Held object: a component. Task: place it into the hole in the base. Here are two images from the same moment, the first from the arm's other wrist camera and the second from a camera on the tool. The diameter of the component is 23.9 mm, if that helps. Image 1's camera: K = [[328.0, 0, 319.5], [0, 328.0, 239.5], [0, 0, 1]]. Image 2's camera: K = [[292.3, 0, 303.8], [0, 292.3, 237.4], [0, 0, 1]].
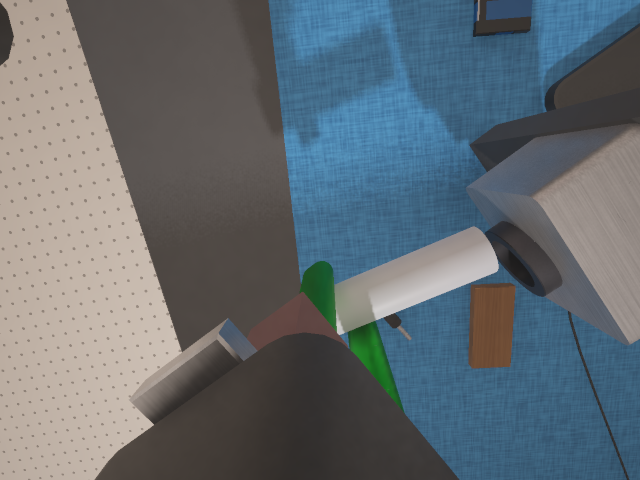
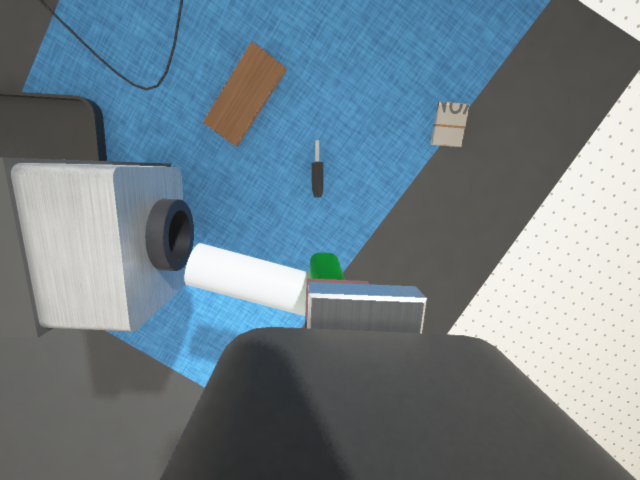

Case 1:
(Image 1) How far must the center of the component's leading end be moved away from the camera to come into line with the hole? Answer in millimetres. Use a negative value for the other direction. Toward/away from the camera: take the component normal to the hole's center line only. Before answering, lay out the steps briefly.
Image 1: tip at [483, 249], hole at [512, 263]
Image 2: tip at [194, 263], hole at [180, 235]
Let g be the gap along the axis, d the offset away from image 1's camera, and s the offset downward in image 1
s ≈ -12.9 mm
In image 1 it looks 5.2 mm out along the axis: 0.97 g + 0.23 d + 0.01 s = 5.2
In image 2 it looks 15.7 mm across the axis (down is positive): -0.67 d - 0.74 s = 15.7
Solving: g = 7.7 mm, d = -9.2 mm
Answer: +9.2
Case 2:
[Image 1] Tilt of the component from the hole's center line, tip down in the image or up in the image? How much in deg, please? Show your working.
Tip at [483, 249]
50 mm back along its center line: [386, 289]
If it were straight, that would be at [397, 307]
The difference has a component of 20.9 px up in the image
At about 2.06 px/mm, that's 20.9 / 2.06 = 10.1 mm
Its rear end leans asin(10.1 / 50) = 12° that way, so its tip points down in the image
Answer: down, 12°
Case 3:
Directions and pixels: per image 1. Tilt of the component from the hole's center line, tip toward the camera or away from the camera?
away
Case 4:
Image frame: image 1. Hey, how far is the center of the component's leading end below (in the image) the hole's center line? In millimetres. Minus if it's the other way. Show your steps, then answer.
Tip at [483, 249], hole at [512, 263]
Gap along the axis ≈ 7.6 mm
Pushed straight in, it lands at [497, 239]
Its miss has a component of 28.3 px up in the image
Scale that way ≈ 2.2 px/mm
Offset = 28.3 / 2.2 = 12.9 mm
Answer: -12.9
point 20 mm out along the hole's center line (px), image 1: [477, 286]
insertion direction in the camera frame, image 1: [0.79, -0.59, -0.15]
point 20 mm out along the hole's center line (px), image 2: [216, 236]
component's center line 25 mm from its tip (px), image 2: [237, 275]
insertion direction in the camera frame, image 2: [-1.00, -0.04, 0.01]
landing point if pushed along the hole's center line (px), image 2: [180, 263]
